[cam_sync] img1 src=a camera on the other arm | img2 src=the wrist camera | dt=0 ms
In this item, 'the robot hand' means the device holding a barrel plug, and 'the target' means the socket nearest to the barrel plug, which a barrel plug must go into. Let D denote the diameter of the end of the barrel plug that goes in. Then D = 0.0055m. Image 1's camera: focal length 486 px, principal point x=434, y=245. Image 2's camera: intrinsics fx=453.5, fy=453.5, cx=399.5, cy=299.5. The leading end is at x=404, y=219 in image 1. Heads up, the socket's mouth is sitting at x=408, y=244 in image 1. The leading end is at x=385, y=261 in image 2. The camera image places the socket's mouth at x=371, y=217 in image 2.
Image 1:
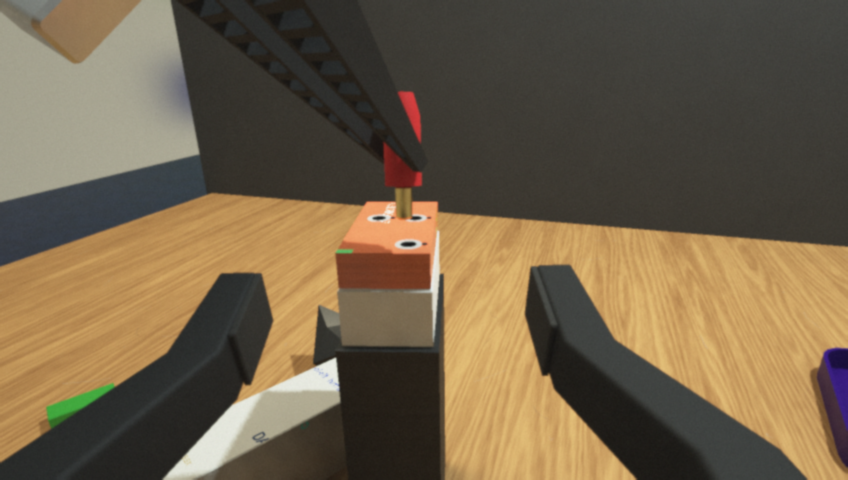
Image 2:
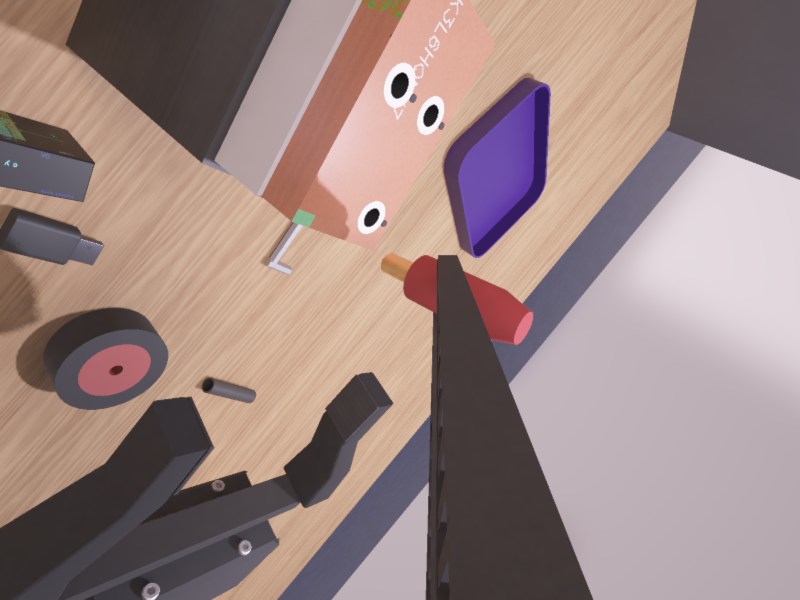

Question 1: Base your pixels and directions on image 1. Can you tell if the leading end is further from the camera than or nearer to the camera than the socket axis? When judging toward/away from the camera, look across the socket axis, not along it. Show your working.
Image 1: leading end at x=404, y=219, socket at x=408, y=244
Image 2: leading end at x=385, y=261, socket at x=371, y=217
Let g be the gap along the axis, d the offset away from image 1's camera, and s the offset to the right in image 1
s ≈ -1.0 mm
In image 1 it looks 8.2 mm out along the axis: 0.93 g + 0.36 d = 8.2
In image 2 it looks 7.0 mm across the axis (down is positive): -0.97 d - 0.22 s = 7.0
Solving: g = 11.5 mm, d = -7.0 mm
Final answer: nearer
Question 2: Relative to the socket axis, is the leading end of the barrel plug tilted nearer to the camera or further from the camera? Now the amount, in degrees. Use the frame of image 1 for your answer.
nearer, 10°
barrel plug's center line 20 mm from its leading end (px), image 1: x=402, y=156
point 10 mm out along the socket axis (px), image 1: x=407, y=216
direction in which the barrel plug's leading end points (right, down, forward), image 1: [0.02, 0.98, 0.20]
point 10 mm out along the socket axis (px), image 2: x=396, y=235
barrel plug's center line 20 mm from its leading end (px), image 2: x=448, y=292
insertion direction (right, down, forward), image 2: [-0.67, -0.55, 0.50]
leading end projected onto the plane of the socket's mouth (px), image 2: x=357, y=240
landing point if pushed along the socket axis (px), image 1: x=405, y=251
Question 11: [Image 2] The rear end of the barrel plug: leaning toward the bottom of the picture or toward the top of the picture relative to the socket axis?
up
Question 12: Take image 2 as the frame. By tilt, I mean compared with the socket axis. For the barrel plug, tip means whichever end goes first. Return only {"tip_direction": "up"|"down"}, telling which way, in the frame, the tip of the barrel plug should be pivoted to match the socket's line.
{"tip_direction": "up"}
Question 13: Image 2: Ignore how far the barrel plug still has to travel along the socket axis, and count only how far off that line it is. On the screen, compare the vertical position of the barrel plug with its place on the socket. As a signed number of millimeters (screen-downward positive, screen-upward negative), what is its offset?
+6.9 mm
